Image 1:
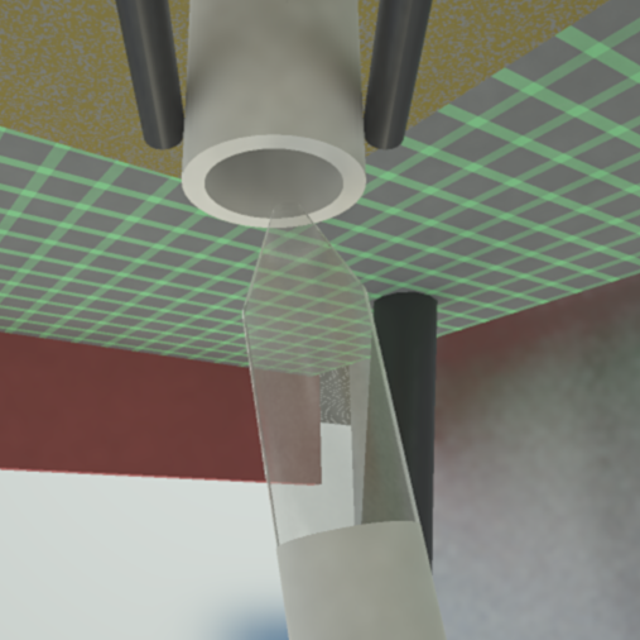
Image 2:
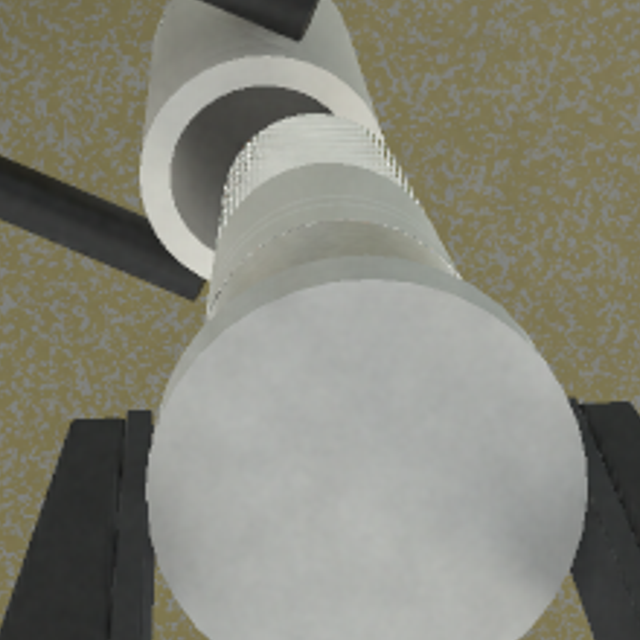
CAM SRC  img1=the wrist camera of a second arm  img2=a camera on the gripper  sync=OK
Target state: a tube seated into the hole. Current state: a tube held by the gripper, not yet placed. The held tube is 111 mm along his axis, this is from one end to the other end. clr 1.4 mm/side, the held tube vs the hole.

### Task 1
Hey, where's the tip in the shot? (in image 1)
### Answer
[287, 210]
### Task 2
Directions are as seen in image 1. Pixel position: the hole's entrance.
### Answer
[273, 186]
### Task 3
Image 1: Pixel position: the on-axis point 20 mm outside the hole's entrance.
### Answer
[273, 298]
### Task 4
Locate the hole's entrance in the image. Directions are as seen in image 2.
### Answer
[265, 177]
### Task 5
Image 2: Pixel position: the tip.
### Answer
[310, 179]
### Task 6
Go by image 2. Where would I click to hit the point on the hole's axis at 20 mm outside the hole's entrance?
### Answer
[271, 235]
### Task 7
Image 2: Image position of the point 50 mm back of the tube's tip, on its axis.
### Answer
[326, 264]
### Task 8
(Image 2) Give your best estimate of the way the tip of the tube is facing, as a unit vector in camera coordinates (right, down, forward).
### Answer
[-0.03, -0.20, 0.98]
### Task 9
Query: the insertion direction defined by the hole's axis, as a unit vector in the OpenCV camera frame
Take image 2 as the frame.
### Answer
[-0.07, -0.37, 0.93]
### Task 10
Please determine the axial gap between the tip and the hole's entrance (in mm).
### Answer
1.9 mm
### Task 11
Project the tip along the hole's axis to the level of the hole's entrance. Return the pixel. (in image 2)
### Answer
[309, 174]
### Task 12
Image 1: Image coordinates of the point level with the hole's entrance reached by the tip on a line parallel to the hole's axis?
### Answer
[287, 201]
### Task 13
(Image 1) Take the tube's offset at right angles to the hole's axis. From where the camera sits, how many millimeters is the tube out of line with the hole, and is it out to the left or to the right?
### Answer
2.2 mm, to the right
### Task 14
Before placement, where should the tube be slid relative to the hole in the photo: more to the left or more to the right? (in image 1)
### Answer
It should be slid more to the left.
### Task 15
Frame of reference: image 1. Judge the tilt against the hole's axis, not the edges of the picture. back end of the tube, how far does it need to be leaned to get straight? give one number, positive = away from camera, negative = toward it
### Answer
+5°
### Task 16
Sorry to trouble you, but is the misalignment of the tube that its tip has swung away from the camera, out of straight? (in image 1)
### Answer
Yes
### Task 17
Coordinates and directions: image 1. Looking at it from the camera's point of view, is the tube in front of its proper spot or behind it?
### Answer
behind
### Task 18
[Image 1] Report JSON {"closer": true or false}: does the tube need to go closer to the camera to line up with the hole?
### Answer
{"closer": true}
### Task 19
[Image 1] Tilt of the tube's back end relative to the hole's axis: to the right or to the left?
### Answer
right
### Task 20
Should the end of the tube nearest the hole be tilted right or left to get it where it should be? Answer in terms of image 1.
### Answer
right
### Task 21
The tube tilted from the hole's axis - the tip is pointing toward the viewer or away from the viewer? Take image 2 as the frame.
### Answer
away
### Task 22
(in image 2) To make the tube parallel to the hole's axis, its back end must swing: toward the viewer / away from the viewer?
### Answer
away
